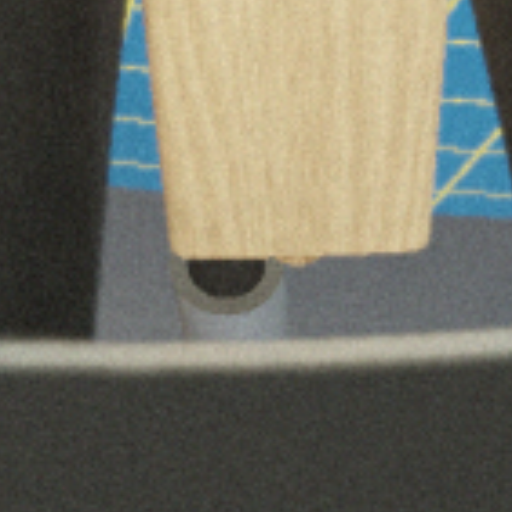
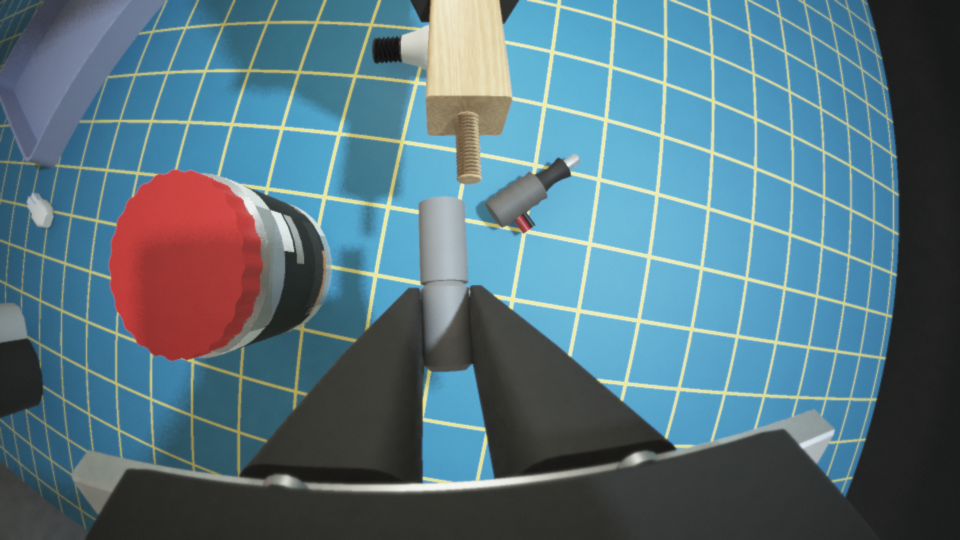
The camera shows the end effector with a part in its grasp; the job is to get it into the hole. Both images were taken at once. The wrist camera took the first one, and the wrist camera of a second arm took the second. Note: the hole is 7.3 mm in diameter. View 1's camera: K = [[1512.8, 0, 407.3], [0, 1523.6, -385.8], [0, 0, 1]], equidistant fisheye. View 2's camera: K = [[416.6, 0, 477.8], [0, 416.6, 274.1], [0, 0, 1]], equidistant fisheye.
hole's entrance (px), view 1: (226, 263)
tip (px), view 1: (297, 237)
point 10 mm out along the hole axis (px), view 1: (219, 215)
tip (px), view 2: (469, 180)
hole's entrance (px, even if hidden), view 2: (441, 204)
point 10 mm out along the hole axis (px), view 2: (440, 164)
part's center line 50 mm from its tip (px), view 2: (463, 21)
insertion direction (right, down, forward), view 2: [0.05, 0.99, -0.15]
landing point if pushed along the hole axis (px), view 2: (470, 203)
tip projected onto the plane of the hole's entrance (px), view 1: (298, 263)
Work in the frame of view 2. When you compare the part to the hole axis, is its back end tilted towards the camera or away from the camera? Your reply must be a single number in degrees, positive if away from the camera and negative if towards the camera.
0.0
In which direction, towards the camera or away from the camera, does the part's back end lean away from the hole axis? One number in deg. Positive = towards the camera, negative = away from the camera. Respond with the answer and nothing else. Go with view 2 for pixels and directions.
0.0
